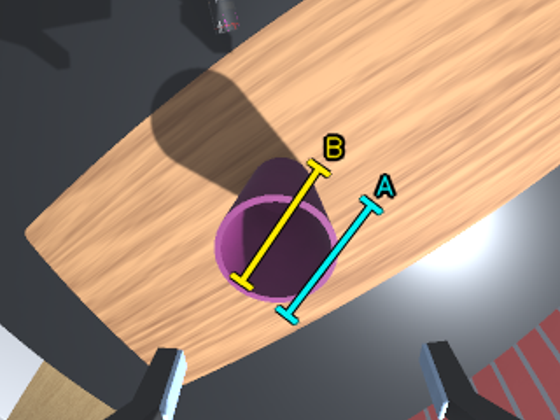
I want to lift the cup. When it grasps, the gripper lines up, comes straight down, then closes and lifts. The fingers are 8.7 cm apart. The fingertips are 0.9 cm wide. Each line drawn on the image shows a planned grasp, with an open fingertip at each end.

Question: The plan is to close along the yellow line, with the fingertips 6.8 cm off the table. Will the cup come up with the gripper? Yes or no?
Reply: Yes
